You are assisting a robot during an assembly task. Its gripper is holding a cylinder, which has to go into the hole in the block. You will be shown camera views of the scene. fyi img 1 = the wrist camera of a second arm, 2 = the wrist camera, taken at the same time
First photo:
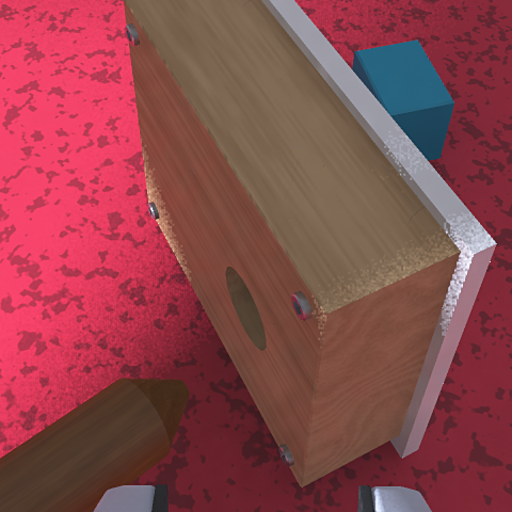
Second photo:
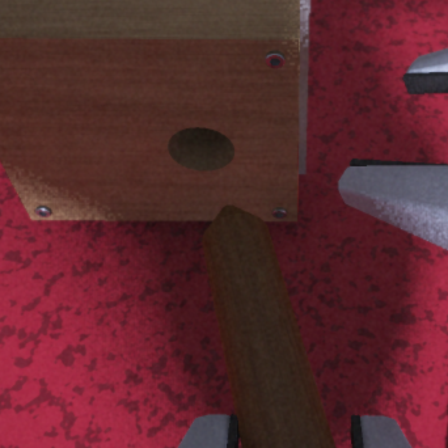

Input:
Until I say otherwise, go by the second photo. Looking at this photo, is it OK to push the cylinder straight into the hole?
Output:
No. Tilt the cylinder's rear end 13° to the left and 12° away from the viewer, pivoting on its tip. Move the cylinder 8.5 mm to the left and 1.7 mm toward the viewer. Then push it straight in.
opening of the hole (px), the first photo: (245, 308)
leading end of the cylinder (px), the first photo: (183, 388)
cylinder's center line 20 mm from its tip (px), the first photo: (92, 452)
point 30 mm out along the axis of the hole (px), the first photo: (98, 374)
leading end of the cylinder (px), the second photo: (228, 210)
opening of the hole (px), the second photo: (201, 150)
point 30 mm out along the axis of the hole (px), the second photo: (188, 248)
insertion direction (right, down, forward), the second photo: [0.00, -0.76, 0.65]
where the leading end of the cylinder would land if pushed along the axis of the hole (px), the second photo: (233, 157)
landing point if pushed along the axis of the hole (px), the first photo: (264, 350)

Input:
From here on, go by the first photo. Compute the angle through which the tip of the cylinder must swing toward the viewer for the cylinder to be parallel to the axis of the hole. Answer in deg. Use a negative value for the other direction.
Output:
15

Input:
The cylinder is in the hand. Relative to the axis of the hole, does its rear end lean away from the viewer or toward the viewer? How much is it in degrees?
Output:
15° toward
